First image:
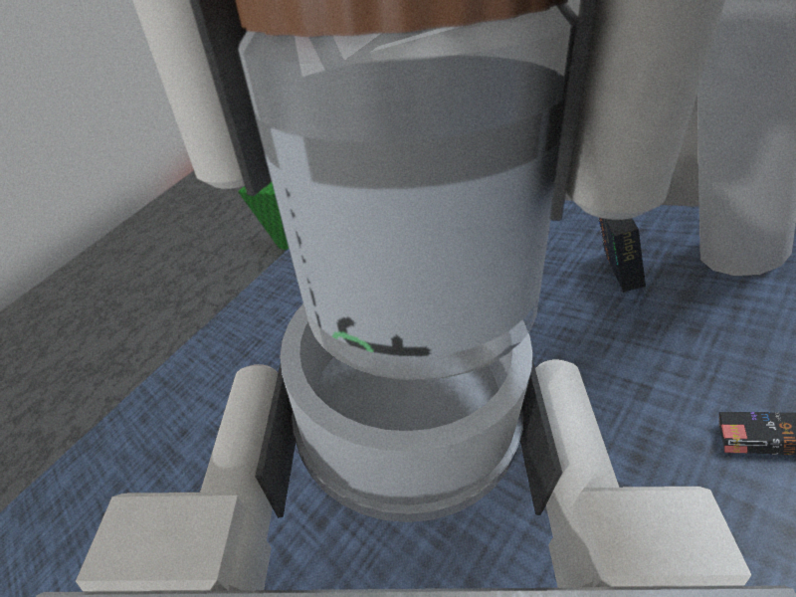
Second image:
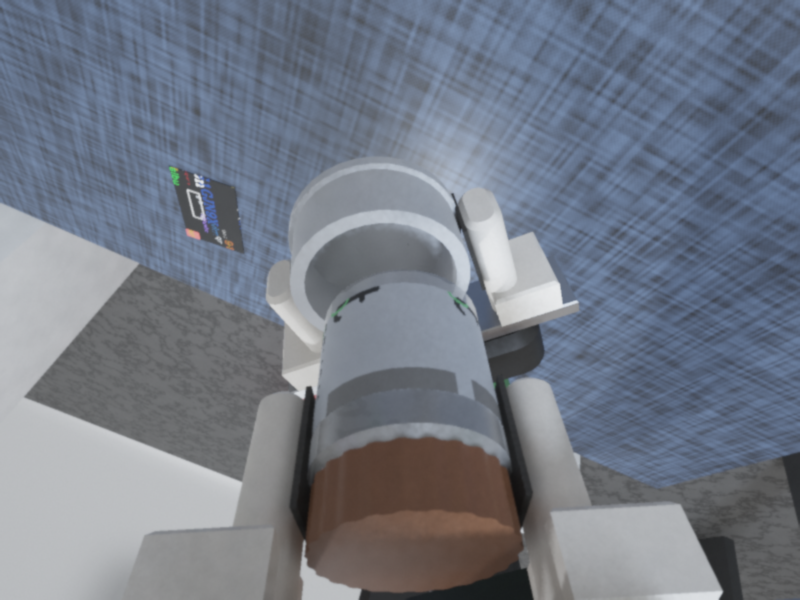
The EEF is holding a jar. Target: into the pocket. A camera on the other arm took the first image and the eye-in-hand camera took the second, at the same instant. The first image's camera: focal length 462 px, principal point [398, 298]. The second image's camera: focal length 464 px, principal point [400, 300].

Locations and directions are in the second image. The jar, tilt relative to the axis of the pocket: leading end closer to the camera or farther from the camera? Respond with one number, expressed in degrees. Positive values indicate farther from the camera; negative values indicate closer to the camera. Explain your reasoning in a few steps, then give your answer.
Leading end at [401, 323]
50 mm back along its center line: [412, 516]
If it were straight, that would be at [431, 520]
The difference has a component of 5.6 px closer to the camera
At about 1.97 px/mm, that's 5.6 / 1.97 = 2.8 mm
Its tail end leans asin(2.8 / 50) = 3° that way, so its leading end points farther from the camera
Answer: 3
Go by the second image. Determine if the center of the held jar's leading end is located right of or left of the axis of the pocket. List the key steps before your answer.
Leading end at [401, 323], pocket at [381, 285]
Gap along the axis ≈ 12.6 mm
Pushed straight in, it lands at [395, 290]
Its miss has a component of 13.3 px right
Scale that way ≈ 3.56 px/mm
Offset = 13.3 / 3.56 = 3.7 mm
Answer: right
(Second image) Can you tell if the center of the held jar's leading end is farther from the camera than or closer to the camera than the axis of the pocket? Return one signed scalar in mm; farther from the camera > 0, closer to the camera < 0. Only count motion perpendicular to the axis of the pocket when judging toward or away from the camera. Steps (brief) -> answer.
The second image: leading end at [401, 323], pocket at [381, 285]
The first image: leading end at [421, 303], pocket at [405, 338]
Let g be the gap along the axis, d the offset away from the second image's camera, and s the offset to the right in the second image
s ≈ 3.7 mm
In the second image it looks 10.5 mm out along the axis: 0.69 g + 0.73 d - 0.02 s = 10.5
In the first image it looks 6.0 mm out along the axis: 0.68 g - 0.71 d - 0.19 s = 6.0
Solving: g = 12.6 mm, d = 2.6 mm
Answer: 2.6
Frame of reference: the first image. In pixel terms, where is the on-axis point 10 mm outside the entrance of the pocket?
[404, 301]
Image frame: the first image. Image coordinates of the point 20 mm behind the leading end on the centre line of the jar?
[415, 200]
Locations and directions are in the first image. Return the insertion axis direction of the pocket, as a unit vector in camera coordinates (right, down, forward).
[0.02, 0.74, 0.67]
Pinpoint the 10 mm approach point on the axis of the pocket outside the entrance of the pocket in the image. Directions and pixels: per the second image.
[385, 311]
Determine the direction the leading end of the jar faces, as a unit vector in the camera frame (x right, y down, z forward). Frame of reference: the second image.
[-0.04, -0.67, 0.74]
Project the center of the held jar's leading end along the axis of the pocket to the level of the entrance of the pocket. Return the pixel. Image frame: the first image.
[420, 351]
